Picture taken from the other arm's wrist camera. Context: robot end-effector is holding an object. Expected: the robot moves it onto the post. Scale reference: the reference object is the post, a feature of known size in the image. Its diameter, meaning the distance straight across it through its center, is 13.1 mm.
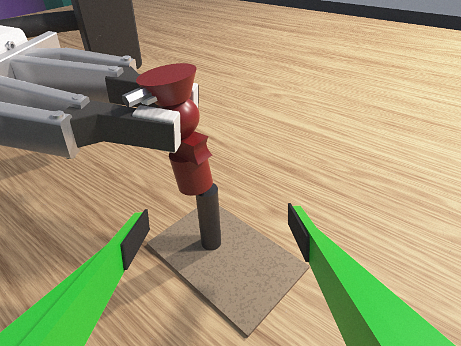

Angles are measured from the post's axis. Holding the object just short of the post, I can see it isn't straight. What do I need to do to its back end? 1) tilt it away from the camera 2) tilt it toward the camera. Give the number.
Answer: 2

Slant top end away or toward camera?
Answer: toward

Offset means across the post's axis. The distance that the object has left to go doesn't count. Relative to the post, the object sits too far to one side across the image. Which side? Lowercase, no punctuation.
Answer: left

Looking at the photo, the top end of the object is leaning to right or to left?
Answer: left

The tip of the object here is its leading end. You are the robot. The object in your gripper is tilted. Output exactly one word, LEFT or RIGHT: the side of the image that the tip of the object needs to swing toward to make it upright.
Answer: LEFT

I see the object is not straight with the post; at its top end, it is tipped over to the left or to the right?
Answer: It is tipped to the left.
